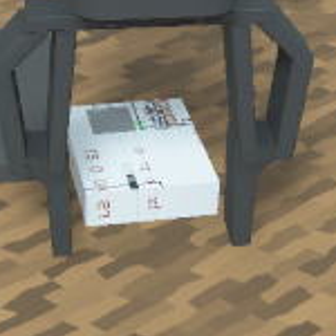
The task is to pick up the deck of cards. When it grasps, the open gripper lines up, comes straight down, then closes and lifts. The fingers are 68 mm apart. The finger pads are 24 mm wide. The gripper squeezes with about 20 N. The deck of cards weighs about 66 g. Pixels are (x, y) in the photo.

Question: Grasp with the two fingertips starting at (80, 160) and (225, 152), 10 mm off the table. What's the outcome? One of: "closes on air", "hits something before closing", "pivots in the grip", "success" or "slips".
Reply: hits something before closing
